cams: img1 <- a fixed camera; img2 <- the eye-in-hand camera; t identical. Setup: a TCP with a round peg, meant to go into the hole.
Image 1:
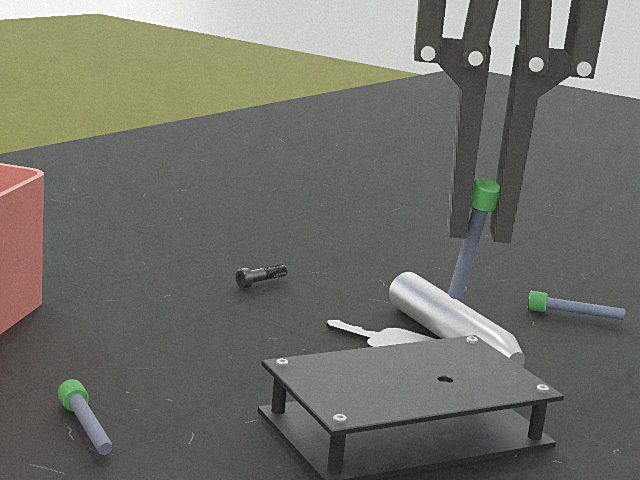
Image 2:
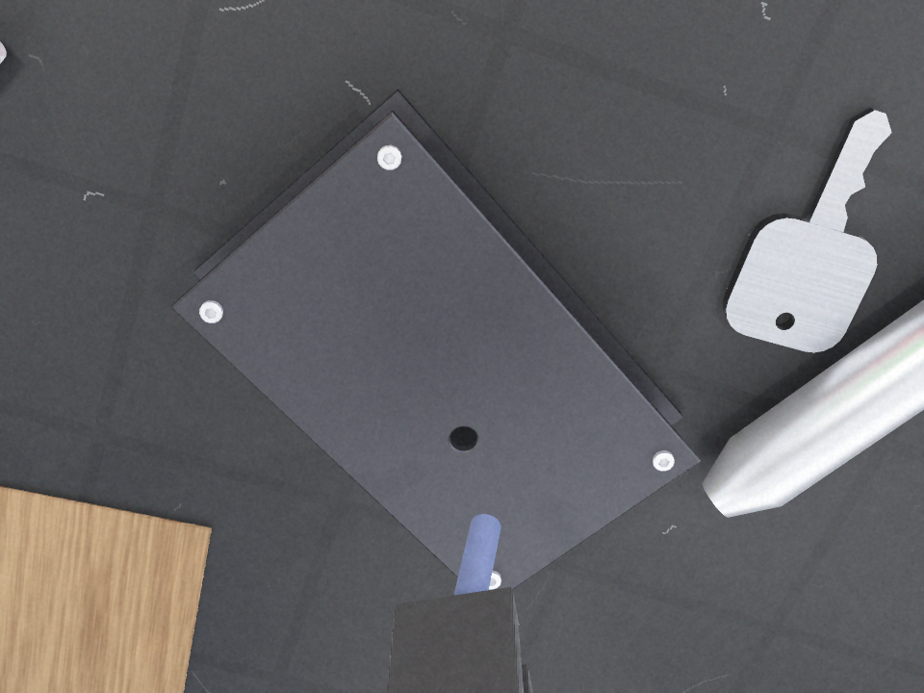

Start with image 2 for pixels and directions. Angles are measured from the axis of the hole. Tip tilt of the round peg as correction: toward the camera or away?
As correction, the tip should be tilted 8° away from the camera.
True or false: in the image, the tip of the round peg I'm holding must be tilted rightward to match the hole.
False
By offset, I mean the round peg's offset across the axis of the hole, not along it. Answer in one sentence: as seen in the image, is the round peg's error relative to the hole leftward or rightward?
Its error is rightward.
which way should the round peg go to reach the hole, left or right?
left
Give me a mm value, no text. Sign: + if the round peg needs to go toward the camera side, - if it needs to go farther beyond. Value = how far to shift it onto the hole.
-0.8
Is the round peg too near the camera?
Yes
